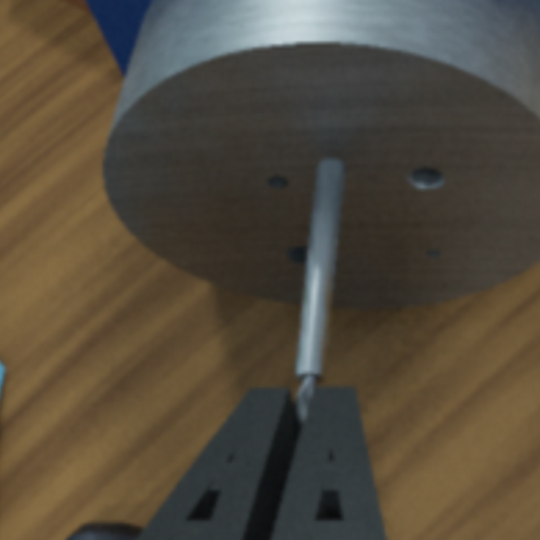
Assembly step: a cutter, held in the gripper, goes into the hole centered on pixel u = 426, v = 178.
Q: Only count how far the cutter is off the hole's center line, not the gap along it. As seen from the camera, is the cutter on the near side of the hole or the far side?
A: near
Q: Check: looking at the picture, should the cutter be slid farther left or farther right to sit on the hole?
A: Farther right
